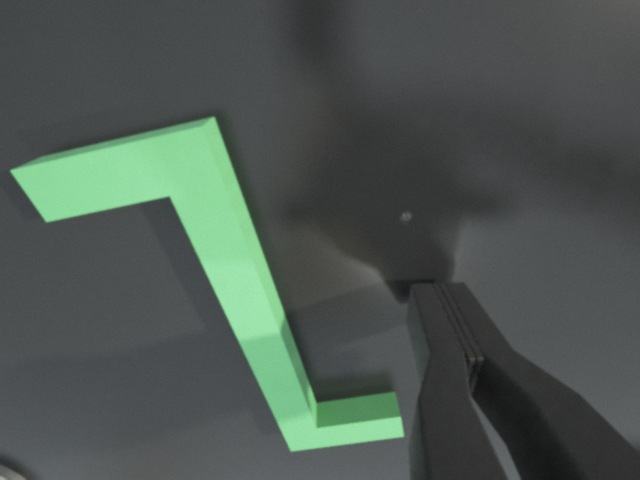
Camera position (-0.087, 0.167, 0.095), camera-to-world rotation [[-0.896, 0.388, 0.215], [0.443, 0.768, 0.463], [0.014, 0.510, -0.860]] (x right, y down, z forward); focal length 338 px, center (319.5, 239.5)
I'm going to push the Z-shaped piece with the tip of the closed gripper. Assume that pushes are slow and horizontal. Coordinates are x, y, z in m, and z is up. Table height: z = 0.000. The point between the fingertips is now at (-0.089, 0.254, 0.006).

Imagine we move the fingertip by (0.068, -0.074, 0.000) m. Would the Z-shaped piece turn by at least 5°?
Yes.
